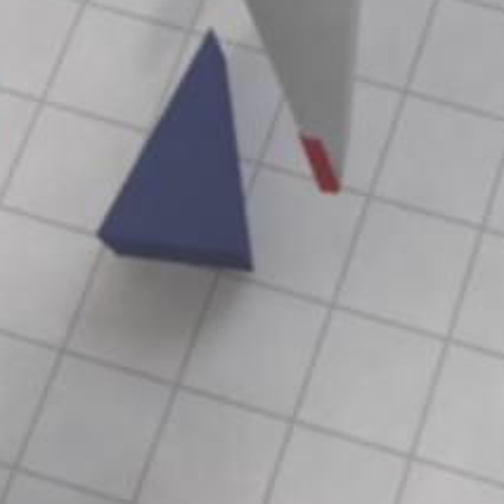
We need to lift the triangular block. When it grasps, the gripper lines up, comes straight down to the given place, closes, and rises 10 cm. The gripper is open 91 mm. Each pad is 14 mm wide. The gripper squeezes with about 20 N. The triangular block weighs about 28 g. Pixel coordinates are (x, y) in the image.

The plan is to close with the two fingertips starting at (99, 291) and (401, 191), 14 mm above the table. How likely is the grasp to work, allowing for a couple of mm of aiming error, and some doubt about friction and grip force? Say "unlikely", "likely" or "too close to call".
too close to call
